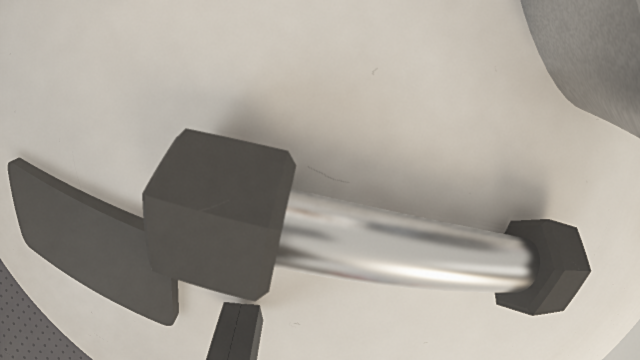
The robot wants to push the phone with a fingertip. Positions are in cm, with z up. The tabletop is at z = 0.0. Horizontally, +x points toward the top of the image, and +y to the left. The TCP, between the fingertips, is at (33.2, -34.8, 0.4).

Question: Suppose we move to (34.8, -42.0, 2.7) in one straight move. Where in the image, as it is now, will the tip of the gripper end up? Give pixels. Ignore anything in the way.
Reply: (416, 320)

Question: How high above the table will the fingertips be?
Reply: 2.7 cm

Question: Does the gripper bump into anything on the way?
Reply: No
